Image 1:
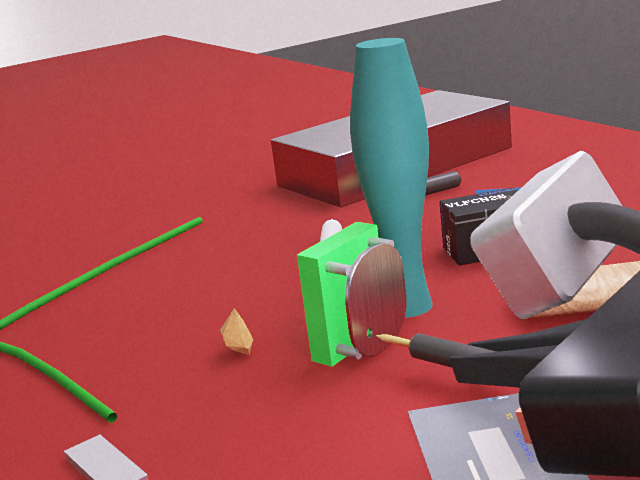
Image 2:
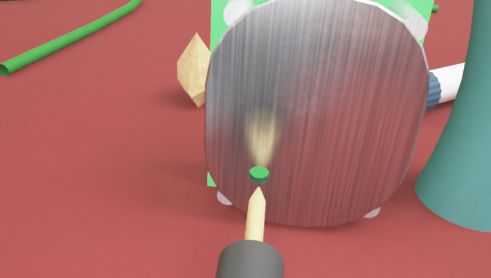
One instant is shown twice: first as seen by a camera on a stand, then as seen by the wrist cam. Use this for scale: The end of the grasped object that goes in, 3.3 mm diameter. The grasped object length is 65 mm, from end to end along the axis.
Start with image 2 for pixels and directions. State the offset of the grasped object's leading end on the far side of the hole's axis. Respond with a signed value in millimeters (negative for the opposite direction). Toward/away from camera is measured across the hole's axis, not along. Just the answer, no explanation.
+0.6
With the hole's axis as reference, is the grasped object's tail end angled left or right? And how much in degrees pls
1° left
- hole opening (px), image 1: x=369, y=333
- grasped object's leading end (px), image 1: x=376, y=335
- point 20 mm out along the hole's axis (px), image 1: x=405, y=341
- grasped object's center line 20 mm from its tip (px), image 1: x=412, y=344
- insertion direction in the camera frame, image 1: [-0.77, -0.14, 0.62]
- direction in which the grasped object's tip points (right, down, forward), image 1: [-0.76, -0.14, 0.63]
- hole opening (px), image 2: x=259, y=175
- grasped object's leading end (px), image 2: x=258, y=187
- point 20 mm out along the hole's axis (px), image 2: x=253, y=238
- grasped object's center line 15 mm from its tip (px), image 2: x=253, y=235
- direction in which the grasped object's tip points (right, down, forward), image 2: [0.08, -0.49, 0.87]
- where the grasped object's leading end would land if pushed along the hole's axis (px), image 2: x=259, y=177
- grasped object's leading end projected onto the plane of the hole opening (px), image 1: x=370, y=334
